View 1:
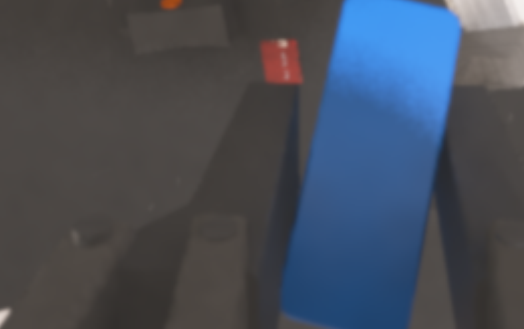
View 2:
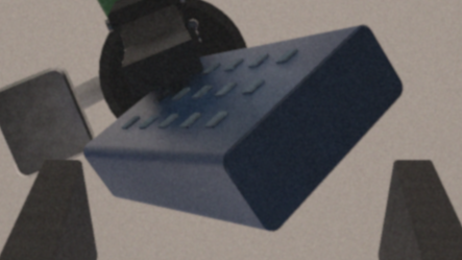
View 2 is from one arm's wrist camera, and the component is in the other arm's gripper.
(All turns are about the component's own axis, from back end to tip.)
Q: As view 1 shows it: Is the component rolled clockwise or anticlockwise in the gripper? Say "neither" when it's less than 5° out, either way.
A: clockwise
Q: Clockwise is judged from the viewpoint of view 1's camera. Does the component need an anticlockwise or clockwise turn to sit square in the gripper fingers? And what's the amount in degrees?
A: anticlockwise, 12.4°
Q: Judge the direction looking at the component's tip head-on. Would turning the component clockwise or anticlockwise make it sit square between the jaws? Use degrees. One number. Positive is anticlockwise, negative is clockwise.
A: -12.4
